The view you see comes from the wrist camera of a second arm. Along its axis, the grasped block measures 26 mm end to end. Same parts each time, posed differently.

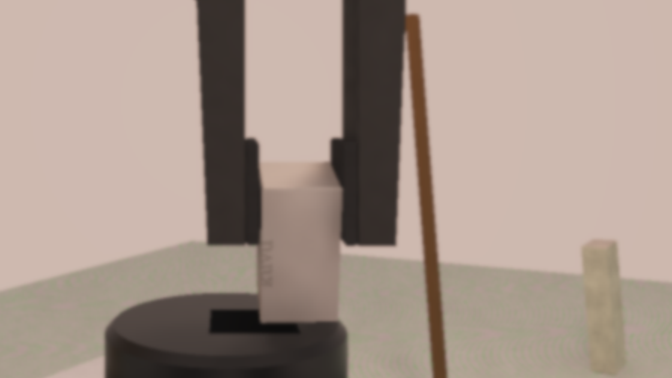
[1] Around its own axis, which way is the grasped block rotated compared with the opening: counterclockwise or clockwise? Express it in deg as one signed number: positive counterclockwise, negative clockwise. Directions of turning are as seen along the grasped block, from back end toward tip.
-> 1

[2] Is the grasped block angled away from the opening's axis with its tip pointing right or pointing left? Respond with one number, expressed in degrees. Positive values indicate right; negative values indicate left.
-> -1

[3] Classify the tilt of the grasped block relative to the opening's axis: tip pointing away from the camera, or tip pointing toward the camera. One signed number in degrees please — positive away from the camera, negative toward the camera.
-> 16

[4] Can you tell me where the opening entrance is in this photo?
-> [253, 321]

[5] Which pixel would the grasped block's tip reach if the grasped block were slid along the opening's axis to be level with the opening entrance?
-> [295, 314]

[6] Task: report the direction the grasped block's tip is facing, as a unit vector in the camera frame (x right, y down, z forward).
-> [0.01, 0.97, 0.25]

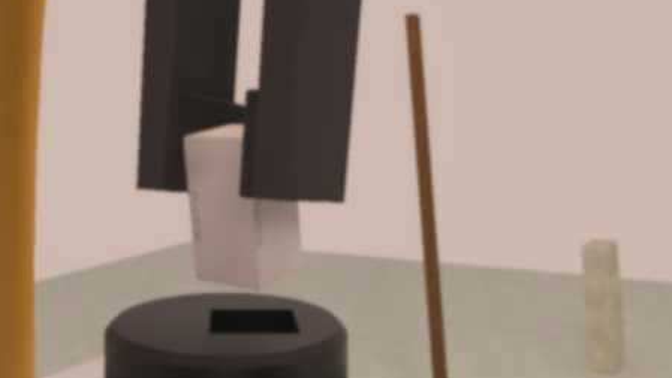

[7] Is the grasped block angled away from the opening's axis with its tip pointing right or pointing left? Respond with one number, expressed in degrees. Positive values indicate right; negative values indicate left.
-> 4

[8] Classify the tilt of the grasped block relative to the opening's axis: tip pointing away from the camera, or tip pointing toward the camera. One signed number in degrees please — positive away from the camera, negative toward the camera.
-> 7

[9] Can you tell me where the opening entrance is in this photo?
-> [253, 321]

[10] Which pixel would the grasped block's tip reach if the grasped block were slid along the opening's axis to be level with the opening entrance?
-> [250, 323]

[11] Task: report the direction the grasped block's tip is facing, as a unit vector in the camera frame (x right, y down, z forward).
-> [0.08, 0.99, 0.10]

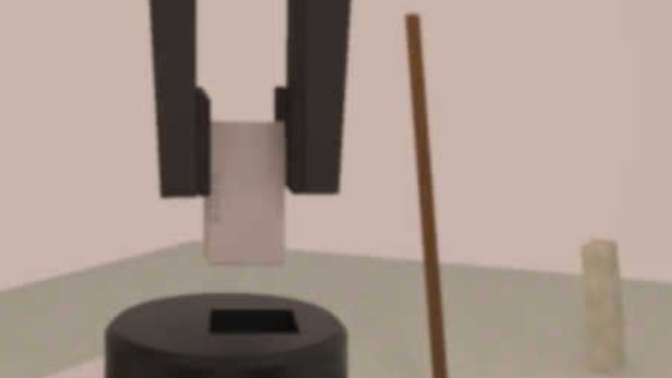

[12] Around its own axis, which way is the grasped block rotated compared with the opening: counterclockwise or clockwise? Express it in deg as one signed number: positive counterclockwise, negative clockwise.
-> 6

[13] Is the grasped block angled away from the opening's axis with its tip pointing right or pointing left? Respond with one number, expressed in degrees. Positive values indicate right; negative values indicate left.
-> 0

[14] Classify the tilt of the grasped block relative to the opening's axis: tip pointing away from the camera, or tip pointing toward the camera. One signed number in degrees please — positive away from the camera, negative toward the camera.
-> -6

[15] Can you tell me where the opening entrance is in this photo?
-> [253, 321]

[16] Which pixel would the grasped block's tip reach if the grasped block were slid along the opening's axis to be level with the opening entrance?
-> [242, 314]

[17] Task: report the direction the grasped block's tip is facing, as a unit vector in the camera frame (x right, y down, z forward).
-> [-0.01, 0.99, -0.12]

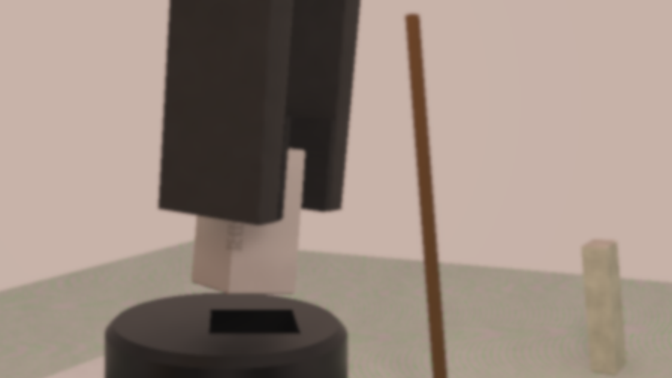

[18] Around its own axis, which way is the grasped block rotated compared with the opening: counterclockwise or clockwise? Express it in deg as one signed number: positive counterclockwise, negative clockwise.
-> 30

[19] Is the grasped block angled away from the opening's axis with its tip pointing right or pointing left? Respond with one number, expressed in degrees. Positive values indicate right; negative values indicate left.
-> -4

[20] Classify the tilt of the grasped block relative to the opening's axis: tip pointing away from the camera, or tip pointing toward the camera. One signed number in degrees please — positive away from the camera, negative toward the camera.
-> -6

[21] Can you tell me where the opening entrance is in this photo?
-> [253, 321]

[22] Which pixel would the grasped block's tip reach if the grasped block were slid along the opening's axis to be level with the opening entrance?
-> [242, 320]

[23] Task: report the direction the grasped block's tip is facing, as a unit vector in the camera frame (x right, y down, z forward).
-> [-0.08, 0.99, -0.12]

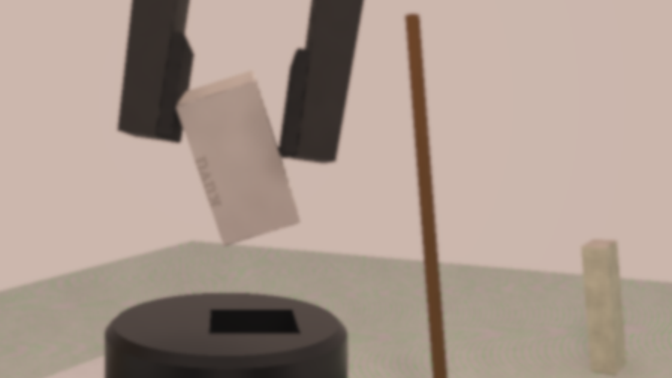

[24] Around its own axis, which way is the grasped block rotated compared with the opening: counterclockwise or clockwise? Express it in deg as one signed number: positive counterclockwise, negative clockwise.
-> -2

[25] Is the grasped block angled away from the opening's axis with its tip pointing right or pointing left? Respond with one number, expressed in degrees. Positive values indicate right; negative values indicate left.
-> 17

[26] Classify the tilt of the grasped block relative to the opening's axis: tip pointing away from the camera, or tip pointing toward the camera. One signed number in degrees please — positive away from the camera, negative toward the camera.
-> 11

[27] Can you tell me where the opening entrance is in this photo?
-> [253, 321]

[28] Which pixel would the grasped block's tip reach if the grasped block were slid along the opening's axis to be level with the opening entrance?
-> [260, 323]

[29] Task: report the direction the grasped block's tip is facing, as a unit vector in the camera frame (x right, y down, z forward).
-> [0.31, 0.94, 0.16]

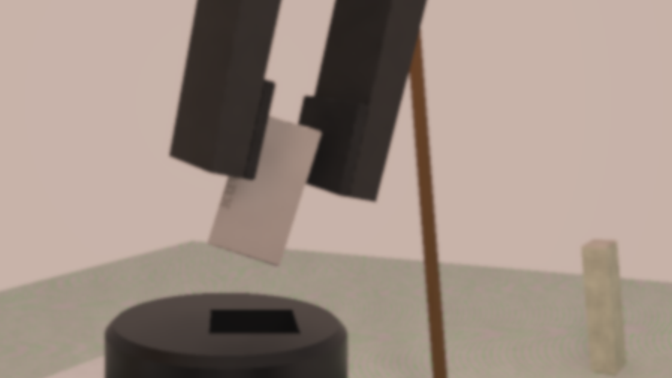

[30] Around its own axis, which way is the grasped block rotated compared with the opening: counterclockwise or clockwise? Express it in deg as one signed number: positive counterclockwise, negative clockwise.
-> -2

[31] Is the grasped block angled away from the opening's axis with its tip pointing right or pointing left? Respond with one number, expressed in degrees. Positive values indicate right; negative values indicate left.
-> -17

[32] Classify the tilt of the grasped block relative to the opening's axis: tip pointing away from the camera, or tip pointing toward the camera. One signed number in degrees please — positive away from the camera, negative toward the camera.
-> 0

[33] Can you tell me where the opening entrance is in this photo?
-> [253, 321]

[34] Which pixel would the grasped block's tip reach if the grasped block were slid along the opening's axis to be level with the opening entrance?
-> [243, 310]

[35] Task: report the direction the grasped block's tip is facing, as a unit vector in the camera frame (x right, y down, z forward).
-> [-0.30, 0.95, 0.00]

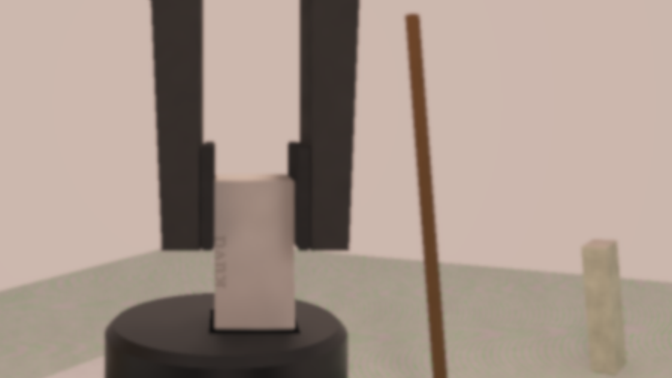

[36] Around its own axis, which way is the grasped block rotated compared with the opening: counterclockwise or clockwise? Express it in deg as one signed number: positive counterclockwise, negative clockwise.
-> 0

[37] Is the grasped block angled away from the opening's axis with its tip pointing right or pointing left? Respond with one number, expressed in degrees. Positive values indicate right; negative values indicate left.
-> 0

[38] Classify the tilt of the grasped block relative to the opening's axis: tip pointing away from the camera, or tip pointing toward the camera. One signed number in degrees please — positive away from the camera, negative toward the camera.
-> 0

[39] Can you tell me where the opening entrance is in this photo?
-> [253, 321]

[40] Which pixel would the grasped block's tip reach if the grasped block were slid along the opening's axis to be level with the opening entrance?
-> [253, 321]

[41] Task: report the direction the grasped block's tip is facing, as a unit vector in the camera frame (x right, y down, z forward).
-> [0.00, 1.00, -0.02]

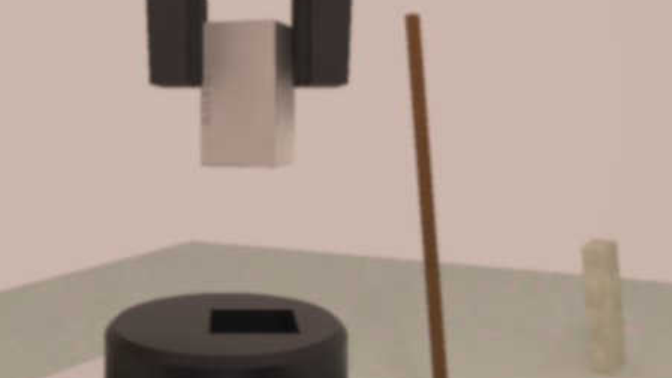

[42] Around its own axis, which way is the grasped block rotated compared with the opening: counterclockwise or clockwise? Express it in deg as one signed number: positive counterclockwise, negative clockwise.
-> -20

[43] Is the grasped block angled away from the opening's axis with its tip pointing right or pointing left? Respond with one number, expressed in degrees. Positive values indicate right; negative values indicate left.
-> 0

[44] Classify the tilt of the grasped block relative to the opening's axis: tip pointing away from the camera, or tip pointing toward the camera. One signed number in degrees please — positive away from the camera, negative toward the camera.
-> 0

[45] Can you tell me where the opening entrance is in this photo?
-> [253, 321]

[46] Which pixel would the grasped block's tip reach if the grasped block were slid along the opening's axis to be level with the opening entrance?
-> [249, 318]

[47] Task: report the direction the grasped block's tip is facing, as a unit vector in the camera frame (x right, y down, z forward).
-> [0.00, 1.00, -0.02]
